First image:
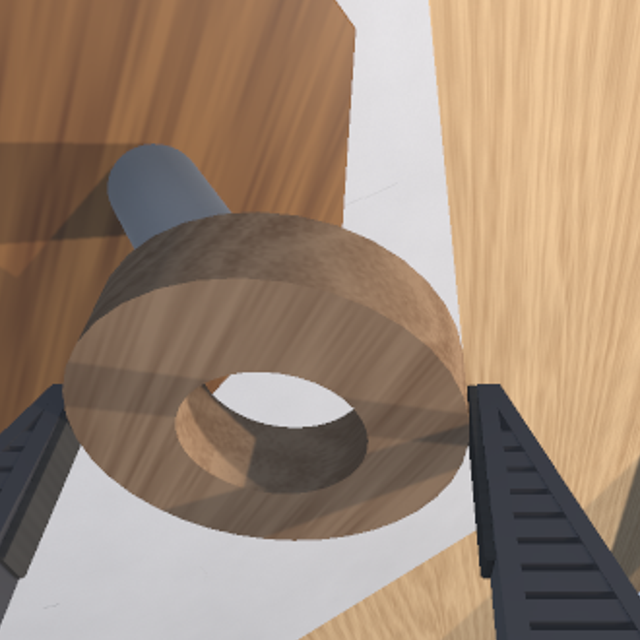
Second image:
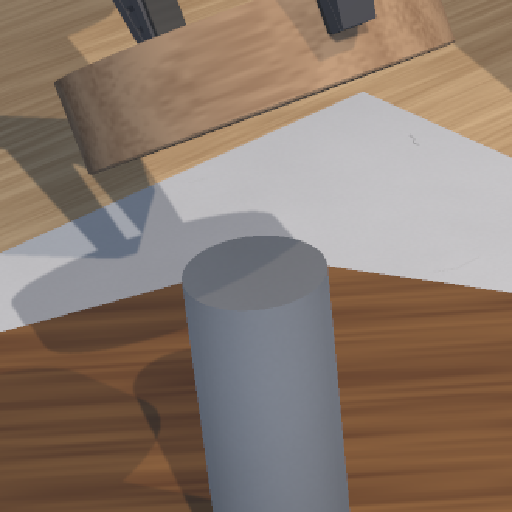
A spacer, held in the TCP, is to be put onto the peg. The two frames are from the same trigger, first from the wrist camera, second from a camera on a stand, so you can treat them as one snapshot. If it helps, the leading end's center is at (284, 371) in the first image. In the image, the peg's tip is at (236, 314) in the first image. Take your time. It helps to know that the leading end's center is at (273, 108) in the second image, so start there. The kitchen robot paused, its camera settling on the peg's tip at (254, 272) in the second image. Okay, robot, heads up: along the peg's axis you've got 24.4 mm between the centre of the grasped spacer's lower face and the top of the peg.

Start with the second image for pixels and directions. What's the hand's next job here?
Swing the spacer's tail end 14.3 deg right and 26.6 deg towards the camera, pivoting on its leading end. Shift the spacer 5.1 mm left and 2.6 mm towards the camera. Then slide it straight on.
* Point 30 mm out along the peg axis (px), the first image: (304, 420)
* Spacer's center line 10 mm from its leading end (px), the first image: (276, 421)
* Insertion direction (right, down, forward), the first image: [-0.50, -0.64, 0.59]
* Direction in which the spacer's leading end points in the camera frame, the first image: [0.00, -0.75, 0.66]
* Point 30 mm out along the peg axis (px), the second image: (233, 84)
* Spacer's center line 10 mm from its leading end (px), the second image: (247, 40)
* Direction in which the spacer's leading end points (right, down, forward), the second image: [0.34, 0.93, 0.14]
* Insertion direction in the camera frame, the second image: [0.05, 0.83, 0.56]
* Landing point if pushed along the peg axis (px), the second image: (288, 259)
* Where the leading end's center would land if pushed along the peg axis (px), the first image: (230, 289)
